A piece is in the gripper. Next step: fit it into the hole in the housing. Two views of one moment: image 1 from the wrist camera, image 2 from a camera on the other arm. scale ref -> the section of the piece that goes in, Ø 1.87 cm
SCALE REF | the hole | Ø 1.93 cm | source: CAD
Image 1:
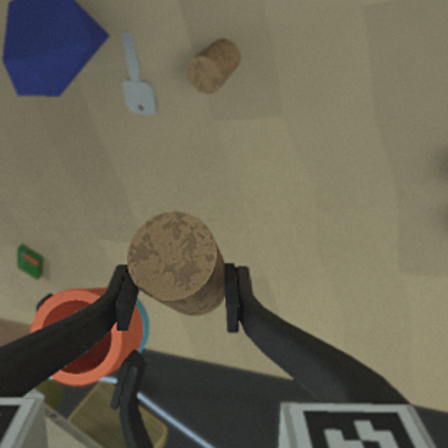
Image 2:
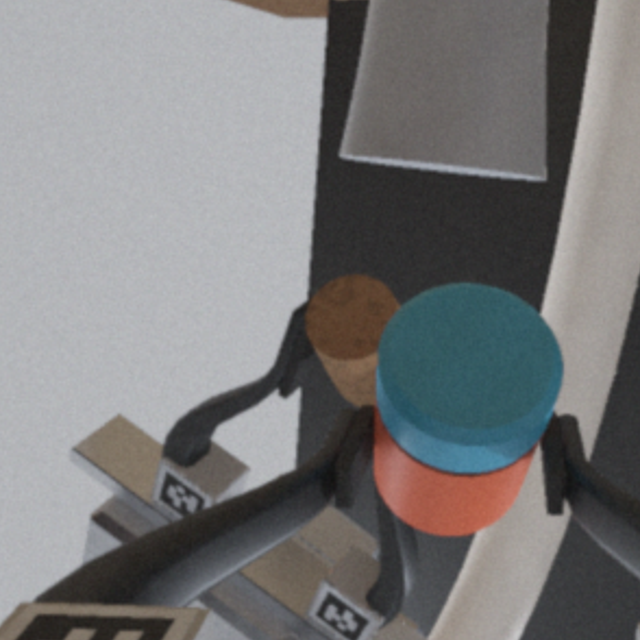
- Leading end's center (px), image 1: (195, 281)
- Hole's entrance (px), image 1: (75, 337)
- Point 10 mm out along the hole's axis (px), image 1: (62, 340)
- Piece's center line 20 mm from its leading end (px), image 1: (175, 260)
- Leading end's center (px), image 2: (351, 317)
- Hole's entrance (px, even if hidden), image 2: (449, 465)
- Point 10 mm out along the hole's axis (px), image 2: (444, 487)
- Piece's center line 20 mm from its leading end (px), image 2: (374, 357)
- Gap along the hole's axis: 2.4 mm
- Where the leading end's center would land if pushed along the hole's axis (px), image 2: (351, 310)
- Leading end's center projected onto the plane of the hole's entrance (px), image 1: (196, 281)
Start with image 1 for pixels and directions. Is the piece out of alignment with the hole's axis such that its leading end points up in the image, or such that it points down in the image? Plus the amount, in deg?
Down, 14 degrees
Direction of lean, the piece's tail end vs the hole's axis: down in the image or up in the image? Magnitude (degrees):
Up, 14 degrees
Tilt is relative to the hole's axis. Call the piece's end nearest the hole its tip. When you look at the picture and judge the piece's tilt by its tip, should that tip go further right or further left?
The tip should go further left.
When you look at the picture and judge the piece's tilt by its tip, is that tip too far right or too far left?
The tip is too far right.
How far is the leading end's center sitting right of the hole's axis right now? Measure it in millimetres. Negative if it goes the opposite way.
31.7
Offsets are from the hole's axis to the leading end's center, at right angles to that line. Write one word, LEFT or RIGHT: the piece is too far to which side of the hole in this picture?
RIGHT
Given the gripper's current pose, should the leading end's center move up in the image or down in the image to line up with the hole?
Down
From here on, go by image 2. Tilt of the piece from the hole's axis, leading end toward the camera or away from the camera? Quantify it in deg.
Toward, 9 degrees
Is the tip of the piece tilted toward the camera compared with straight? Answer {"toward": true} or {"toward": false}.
{"toward": true}
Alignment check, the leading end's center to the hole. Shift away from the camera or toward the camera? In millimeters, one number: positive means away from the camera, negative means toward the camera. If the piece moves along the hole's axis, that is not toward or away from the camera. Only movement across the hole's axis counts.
-29.2
